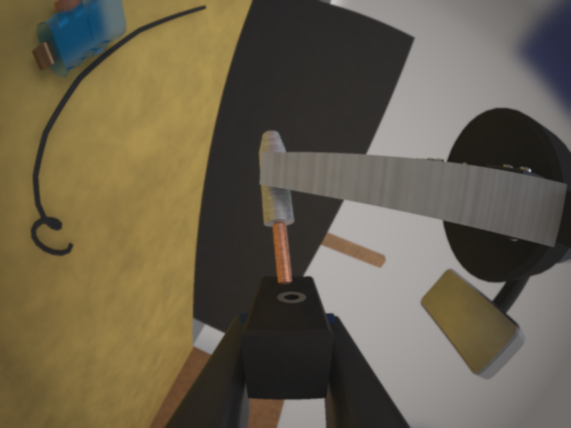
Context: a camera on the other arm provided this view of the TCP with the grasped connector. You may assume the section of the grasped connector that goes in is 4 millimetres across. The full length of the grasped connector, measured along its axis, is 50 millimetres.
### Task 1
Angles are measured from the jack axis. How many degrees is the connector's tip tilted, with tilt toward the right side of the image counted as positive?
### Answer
6°

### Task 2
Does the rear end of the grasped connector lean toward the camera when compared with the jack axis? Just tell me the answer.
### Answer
no

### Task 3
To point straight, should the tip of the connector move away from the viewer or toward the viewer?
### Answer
away

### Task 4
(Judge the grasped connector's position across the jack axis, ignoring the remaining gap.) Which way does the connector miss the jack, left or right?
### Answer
left

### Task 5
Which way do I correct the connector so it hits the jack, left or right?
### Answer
right
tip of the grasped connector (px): [285, 283]
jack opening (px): [291, 297]
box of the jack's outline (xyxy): [283, 294, 299, 300]
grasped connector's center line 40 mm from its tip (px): [273, 158]
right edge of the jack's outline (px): [299, 297]
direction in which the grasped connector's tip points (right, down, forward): [0.10, 0.95, -0.29]
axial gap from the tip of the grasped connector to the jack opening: 0.0042 m
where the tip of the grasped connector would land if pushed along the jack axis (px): [285, 297]
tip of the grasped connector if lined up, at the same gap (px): [291, 283]
